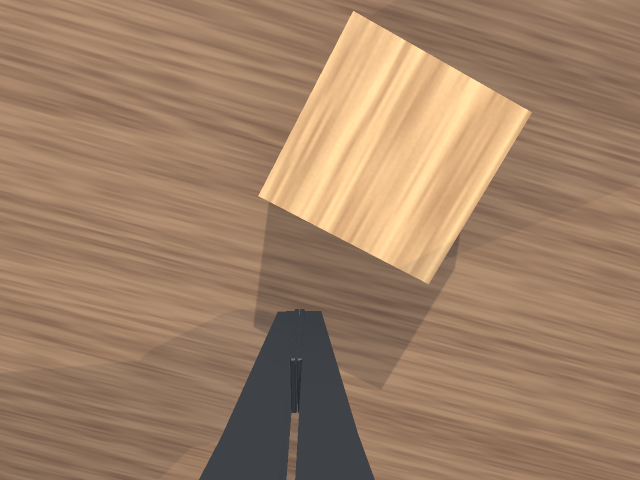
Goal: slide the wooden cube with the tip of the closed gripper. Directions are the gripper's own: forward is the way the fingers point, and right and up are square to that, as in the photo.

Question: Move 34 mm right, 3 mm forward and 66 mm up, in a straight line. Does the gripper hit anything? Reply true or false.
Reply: true

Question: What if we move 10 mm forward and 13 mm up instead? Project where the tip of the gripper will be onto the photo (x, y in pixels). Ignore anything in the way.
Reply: [300, 272]
